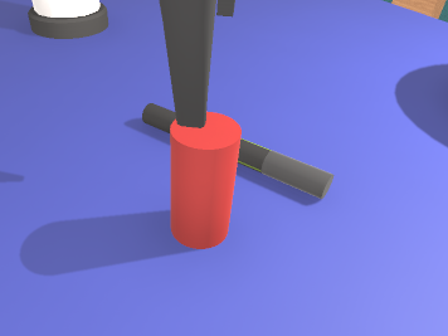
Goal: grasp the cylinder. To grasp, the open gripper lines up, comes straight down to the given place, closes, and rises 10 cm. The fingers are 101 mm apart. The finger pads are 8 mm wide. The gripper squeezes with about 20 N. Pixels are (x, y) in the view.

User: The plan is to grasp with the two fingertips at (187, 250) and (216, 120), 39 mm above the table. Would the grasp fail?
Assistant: No
